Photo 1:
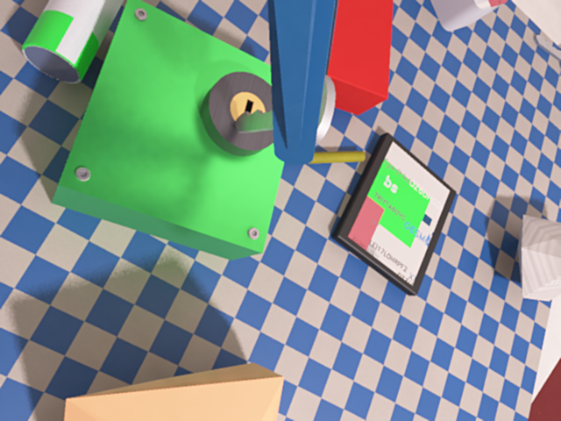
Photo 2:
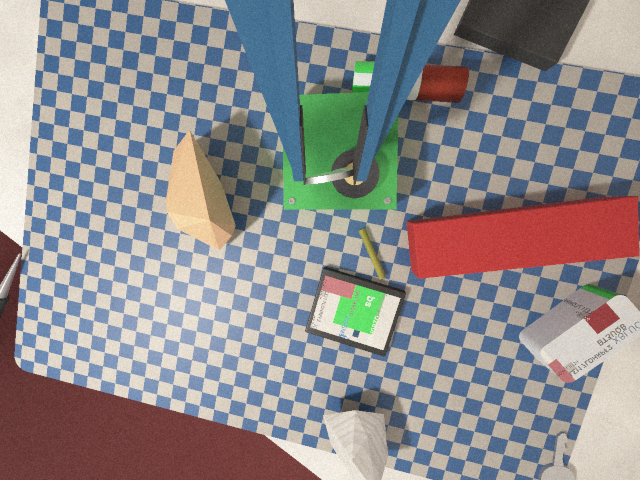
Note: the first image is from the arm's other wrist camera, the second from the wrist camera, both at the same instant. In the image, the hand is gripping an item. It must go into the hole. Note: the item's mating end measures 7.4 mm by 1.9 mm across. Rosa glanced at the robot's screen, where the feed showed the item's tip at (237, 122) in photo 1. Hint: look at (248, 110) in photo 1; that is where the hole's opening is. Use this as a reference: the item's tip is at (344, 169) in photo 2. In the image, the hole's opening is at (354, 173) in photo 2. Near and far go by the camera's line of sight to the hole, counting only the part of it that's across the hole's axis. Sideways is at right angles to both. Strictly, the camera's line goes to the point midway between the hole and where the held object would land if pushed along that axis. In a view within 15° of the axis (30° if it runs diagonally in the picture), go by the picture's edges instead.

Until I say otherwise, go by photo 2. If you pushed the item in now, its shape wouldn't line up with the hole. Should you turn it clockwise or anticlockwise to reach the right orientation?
Turn it clockwise.
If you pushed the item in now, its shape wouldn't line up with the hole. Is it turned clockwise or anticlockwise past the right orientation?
It's turned anticlockwise past it.
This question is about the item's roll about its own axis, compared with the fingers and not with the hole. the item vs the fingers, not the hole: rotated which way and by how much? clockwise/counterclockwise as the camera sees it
counterclockwise, 11°
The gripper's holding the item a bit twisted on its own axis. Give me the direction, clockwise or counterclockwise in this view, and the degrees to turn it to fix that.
Clockwise, 11°
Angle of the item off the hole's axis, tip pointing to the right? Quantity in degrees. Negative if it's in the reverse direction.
10
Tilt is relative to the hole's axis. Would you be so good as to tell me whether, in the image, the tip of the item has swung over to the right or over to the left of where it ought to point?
It has swung 10° over to the right.
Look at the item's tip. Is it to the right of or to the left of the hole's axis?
Left
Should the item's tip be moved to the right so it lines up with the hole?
Yes
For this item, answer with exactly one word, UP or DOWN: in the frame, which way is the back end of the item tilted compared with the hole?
DOWN
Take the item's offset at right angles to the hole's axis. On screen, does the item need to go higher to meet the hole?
No
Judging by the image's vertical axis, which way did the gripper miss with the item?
Up
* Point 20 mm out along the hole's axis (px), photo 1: (273, 89)
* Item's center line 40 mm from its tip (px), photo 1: (308, 111)
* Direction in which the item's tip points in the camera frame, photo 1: [-0.57, -0.06, 0.82]
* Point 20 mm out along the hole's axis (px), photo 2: (356, 170)
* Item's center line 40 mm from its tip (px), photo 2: (328, 176)
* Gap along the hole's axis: 0.0010 m
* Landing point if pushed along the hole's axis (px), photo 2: (344, 169)
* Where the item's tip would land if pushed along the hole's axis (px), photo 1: (236, 123)
